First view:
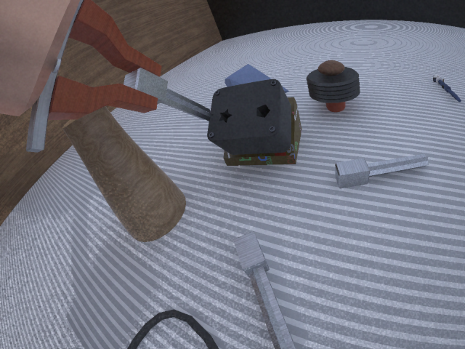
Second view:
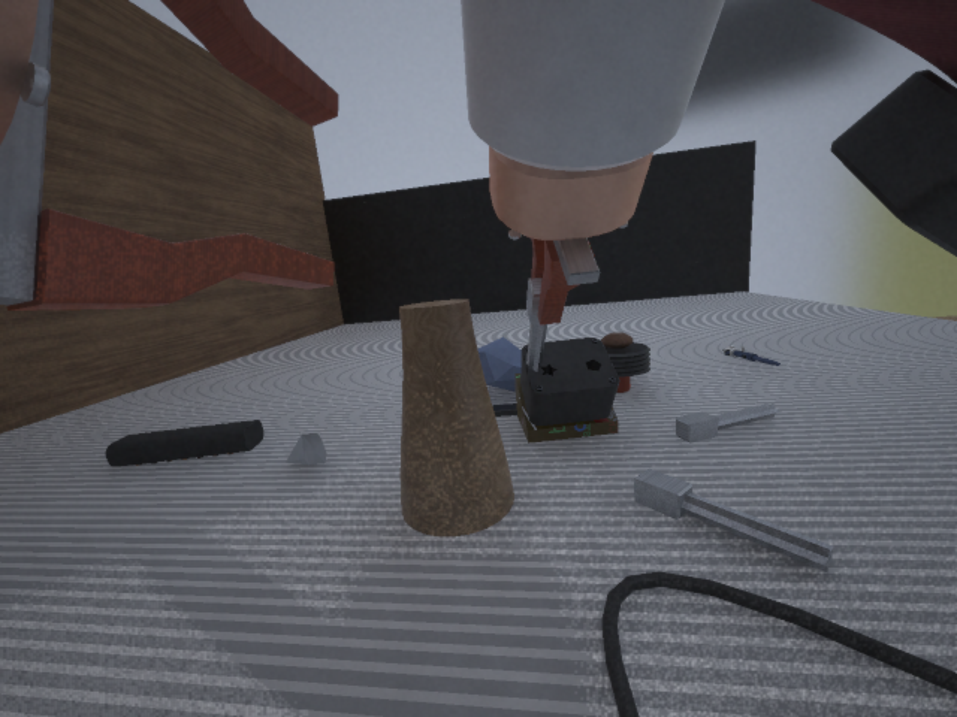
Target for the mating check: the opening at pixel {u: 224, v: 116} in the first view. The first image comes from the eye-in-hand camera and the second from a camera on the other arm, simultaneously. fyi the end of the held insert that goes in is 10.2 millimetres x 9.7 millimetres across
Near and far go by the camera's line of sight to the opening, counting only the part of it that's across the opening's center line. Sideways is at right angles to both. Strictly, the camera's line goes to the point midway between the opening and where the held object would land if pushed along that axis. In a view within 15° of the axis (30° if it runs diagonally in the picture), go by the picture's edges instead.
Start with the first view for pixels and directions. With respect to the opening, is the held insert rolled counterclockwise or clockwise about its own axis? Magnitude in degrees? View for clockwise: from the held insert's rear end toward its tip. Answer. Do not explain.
Clockwise, 0.3°
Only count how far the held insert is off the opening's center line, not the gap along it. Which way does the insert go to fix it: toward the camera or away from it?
Toward the camera, 7.4 mm.
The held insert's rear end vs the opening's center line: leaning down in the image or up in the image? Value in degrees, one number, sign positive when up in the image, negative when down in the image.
-8.1
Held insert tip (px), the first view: (208, 115)
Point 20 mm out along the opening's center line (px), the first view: (211, 104)
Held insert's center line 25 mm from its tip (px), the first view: (188, 106)
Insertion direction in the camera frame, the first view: [0.45, 0.22, 0.87]
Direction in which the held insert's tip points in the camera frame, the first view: [0.46, 0.04, 0.88]
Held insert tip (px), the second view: (533, 366)
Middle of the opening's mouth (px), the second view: (548, 370)
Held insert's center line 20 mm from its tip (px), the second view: (535, 349)
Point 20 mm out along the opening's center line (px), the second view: (550, 349)
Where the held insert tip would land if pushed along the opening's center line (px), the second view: (533, 373)
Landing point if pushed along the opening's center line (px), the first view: (212, 119)
